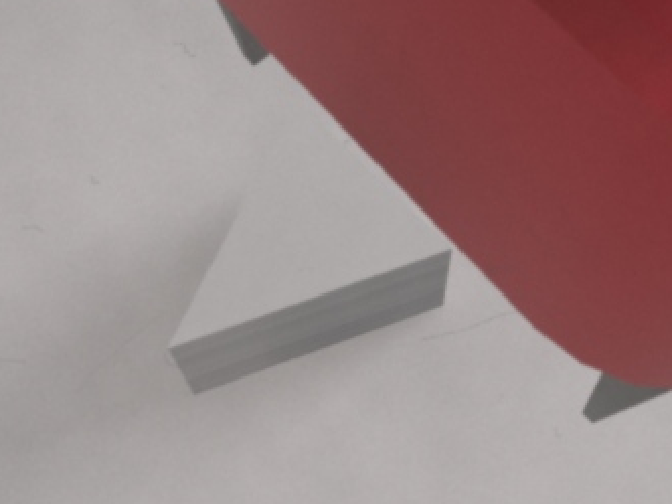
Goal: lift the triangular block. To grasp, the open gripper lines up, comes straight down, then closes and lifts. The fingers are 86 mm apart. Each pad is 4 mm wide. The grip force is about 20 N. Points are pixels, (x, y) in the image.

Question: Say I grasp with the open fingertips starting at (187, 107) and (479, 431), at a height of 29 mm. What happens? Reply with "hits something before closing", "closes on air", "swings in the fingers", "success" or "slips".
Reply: success
